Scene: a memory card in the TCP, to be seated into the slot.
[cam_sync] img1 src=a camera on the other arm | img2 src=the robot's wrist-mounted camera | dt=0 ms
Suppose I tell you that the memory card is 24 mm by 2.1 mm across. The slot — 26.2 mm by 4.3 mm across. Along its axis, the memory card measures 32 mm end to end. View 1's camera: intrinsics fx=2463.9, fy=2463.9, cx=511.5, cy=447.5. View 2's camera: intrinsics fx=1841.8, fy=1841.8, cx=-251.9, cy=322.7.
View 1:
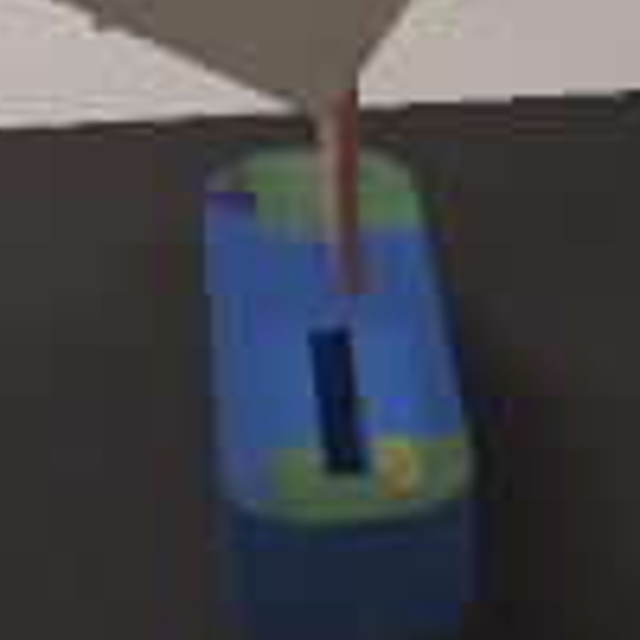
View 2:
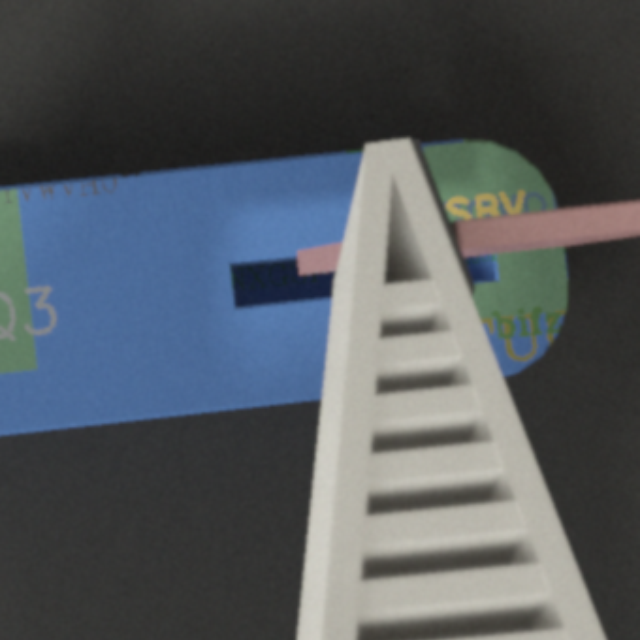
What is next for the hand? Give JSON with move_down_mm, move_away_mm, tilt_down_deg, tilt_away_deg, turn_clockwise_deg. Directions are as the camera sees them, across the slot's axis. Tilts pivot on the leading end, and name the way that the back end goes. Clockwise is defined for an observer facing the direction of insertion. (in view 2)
{"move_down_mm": 1.1, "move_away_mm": 1.1, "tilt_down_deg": 0, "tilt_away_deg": 0, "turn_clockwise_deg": 0}

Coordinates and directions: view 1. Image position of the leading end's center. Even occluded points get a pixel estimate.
[343, 235]

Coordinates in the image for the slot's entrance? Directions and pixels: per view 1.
[339, 398]

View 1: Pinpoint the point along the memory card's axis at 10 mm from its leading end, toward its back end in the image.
[339, 140]

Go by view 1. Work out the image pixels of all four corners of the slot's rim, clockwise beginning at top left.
[308, 330], [351, 327], [373, 473], [327, 476]

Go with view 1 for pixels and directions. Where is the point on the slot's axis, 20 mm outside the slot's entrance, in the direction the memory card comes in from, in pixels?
[331, 220]

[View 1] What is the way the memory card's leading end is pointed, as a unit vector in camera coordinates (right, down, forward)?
[0.00, 0.82, 0.57]

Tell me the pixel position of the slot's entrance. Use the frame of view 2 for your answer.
[364, 271]

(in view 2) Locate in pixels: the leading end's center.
[429, 248]

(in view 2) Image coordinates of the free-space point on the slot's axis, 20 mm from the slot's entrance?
[455, 257]

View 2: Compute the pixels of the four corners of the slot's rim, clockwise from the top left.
[231, 263], [491, 235], [496, 278], [236, 307]

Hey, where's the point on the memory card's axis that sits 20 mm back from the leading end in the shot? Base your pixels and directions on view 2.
[540, 230]

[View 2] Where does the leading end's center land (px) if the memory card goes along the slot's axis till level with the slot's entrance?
[352, 261]

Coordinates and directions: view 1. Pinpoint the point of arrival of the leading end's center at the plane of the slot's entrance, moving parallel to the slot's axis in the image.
[349, 391]

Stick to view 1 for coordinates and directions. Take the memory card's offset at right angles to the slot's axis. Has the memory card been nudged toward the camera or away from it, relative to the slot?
Away from it

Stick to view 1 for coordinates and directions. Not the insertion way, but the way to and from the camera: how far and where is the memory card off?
1 mm too far from the camera
